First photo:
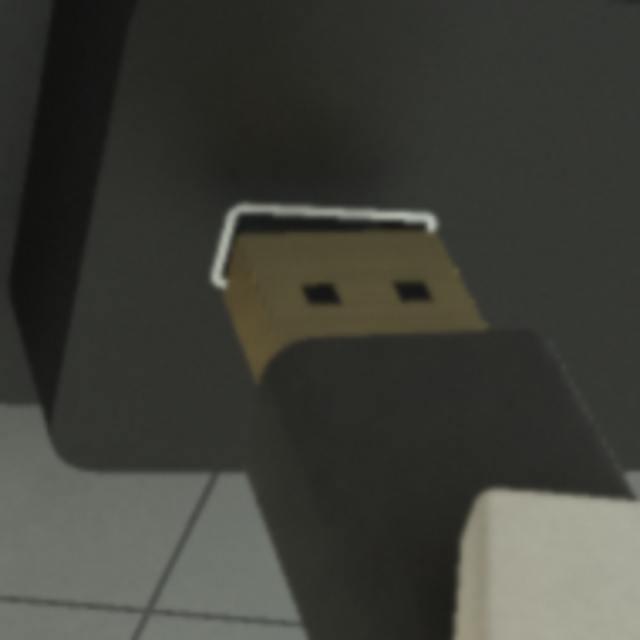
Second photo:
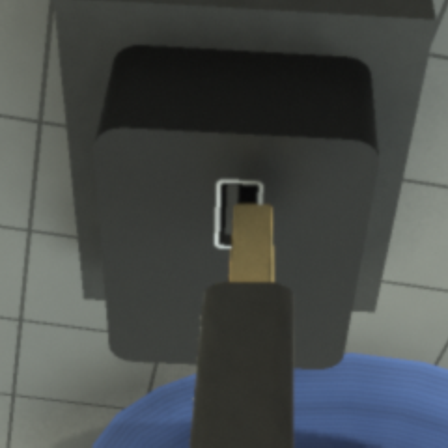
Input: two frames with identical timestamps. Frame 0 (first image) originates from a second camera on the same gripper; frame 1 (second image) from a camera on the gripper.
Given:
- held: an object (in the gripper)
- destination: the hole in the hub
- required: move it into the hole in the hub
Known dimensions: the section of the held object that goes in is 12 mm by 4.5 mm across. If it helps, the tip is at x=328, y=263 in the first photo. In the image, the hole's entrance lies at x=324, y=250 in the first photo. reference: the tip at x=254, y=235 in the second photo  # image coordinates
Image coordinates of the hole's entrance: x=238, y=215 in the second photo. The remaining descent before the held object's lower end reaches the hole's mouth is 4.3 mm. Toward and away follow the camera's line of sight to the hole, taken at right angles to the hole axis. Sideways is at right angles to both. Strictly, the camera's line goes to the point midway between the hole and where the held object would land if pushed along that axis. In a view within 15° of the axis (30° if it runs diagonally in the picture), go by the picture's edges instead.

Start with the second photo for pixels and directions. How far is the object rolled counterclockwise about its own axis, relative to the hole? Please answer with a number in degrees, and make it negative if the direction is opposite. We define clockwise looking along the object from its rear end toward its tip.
+4
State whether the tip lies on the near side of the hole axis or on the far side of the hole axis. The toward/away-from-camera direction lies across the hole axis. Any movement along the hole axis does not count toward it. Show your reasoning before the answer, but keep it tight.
The second photo: tip at x=254, y=235, hole at x=238, y=215
The first photo: tip at x=328, y=263, hole at x=324, y=250
Let g be the gap along the axis, d the offset away from the second photo's camera, and s the offset to the right in the second photo
s ≈ 2.1 mm
In the second photo it looks 2.3 mm out along the axis: 0.77 g + 0.63 d - 0.01 s = 2.3
In the first photo it looks -0.1 mm across the axis (right is positive): 0.81 d + 0.59 s = -0.1
Solving: g = 4.4 mm, d = -1.7 mm
Answer: Near side
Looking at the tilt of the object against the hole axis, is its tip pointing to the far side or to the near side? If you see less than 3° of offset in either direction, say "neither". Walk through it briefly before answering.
Tip at x=254, y=235
20 mm back along its center line: x=247, y=390
If it were straight, that would be at x=247, y=390
The difference has a component of 0.0 px to the far side
At about 5.17 px/mm, that's 0.0 / 5.17 = 0.0 mm
Its rear end leans asin(0.0 / 20) = 0° that way
Answer: neither
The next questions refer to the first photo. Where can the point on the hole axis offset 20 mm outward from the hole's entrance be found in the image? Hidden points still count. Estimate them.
x=431, y=480
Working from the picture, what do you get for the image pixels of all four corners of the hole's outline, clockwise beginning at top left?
x=236, y=210, x=430, y=220, x=405, y=287, x=218, y=280
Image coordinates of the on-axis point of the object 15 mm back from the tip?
x=410, y=440
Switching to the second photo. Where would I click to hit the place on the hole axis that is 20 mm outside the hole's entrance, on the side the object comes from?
x=229, y=361
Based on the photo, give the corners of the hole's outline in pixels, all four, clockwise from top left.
x=220, y=181, x=259, y=183, x=254, y=247, x=218, y=245
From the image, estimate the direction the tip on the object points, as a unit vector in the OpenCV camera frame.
[0.00, -0.60, 0.80]
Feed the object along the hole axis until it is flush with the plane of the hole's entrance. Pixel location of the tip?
x=255, y=207
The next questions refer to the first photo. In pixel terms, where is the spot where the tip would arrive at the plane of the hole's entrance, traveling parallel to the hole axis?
x=308, y=218
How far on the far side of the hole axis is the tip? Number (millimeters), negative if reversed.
-2.7
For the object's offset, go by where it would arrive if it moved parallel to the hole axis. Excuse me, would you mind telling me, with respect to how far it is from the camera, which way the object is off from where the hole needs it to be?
Too near the camera
